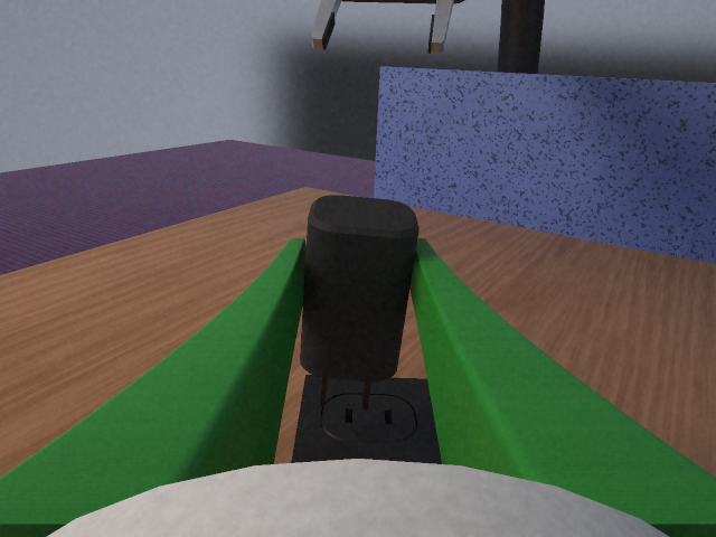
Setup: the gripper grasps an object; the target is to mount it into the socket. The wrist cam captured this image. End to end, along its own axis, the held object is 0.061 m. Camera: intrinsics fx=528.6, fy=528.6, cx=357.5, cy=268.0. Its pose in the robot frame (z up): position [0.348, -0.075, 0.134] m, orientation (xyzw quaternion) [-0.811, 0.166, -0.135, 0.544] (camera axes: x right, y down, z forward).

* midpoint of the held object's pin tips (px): (344, 401)
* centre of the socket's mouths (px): (368, 416)
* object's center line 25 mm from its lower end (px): (351, 331)
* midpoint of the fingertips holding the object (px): (357, 260)
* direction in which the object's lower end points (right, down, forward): [-0.09, 0.89, 0.44]
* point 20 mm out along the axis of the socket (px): (371, 362)
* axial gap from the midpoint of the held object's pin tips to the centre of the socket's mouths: 10 mm
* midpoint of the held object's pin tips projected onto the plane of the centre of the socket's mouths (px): (343, 427)
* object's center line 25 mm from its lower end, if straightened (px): (346, 328)
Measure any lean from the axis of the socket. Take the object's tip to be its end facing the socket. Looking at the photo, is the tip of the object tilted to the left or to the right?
To the left.
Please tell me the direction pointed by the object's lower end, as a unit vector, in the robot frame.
[-0.02, 0.09, -1.00]
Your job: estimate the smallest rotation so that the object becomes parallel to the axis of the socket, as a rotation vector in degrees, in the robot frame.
[-5, -1, 0]
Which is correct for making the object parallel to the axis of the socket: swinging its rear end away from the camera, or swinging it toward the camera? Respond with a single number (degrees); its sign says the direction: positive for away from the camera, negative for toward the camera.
+4.1
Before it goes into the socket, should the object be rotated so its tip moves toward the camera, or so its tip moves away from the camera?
It should be rotated so its tip moves toward the camera.
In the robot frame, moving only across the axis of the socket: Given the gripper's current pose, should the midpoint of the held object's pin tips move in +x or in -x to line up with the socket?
+x
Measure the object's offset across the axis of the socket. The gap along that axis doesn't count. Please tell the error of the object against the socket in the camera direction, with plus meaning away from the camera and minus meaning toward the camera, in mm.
-6 mm
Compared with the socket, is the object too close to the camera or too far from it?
Too close
